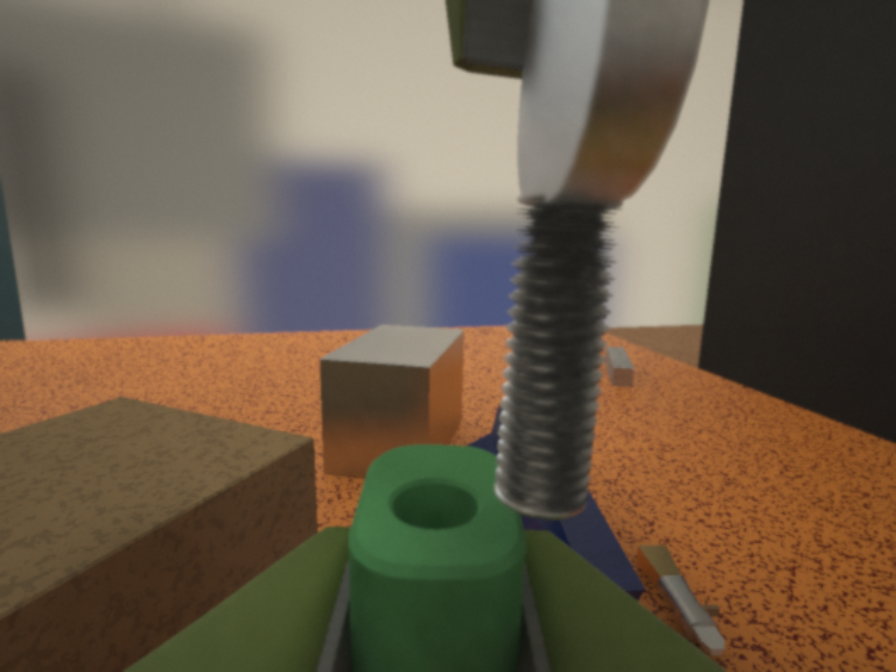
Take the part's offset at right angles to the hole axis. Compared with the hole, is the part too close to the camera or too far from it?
Too close

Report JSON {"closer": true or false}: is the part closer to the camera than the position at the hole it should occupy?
{"closer": true}

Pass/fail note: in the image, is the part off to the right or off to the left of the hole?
Off to the right

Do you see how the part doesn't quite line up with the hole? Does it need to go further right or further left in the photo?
It needs to go further left.

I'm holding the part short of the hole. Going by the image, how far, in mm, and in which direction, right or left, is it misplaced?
11.8 mm, right
